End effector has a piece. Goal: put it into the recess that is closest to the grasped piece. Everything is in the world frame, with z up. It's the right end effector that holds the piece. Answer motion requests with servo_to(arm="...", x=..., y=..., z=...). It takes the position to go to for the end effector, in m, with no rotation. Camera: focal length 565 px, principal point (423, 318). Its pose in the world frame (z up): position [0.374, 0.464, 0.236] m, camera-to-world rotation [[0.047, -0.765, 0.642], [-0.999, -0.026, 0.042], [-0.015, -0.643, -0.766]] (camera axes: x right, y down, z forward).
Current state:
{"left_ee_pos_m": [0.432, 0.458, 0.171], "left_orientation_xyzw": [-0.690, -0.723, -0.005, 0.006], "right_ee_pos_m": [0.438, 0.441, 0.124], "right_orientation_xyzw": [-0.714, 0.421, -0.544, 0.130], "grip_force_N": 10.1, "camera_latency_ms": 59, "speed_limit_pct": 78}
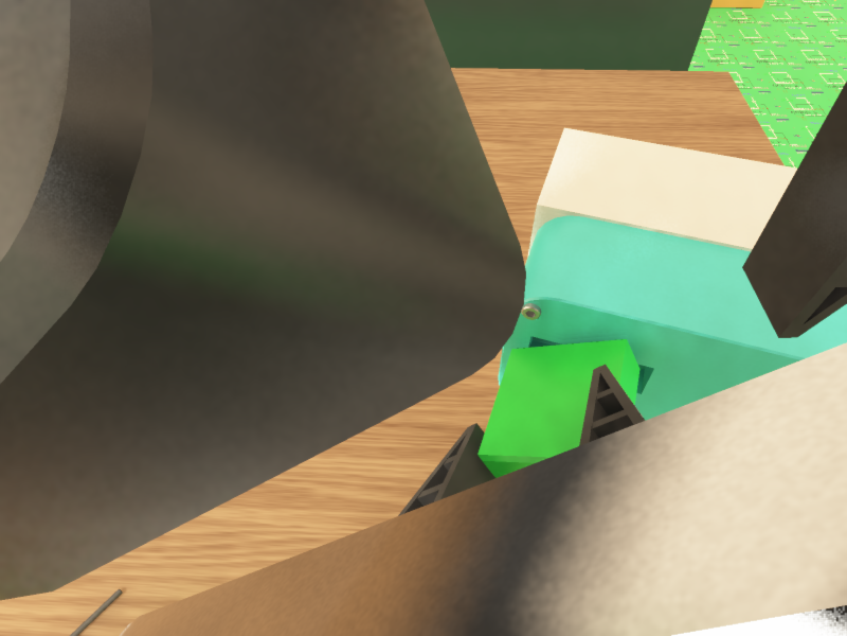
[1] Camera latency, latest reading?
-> 59 ms

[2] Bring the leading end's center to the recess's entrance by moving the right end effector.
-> servo_to(arm="right", x=0.437, y=0.437, z=0.121)
